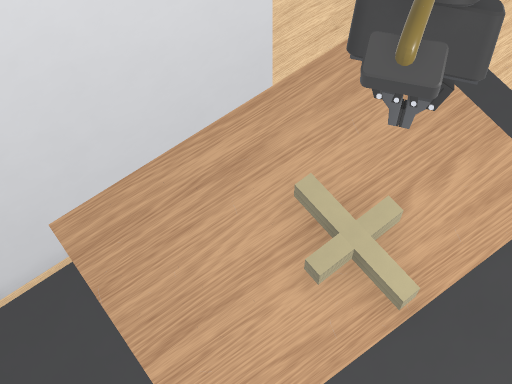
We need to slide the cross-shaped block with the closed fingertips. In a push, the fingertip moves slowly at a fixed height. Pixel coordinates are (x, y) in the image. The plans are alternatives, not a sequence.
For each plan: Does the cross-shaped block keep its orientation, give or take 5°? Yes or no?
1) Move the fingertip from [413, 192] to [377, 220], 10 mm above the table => Yes
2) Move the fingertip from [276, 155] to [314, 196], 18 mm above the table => Yes
